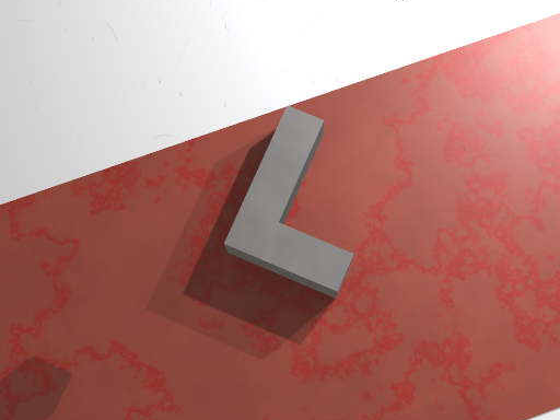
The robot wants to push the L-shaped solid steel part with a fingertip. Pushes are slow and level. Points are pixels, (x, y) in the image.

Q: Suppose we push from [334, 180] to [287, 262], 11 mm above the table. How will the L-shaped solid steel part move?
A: It slides, and turns clockwise by about 10° (seen from above).
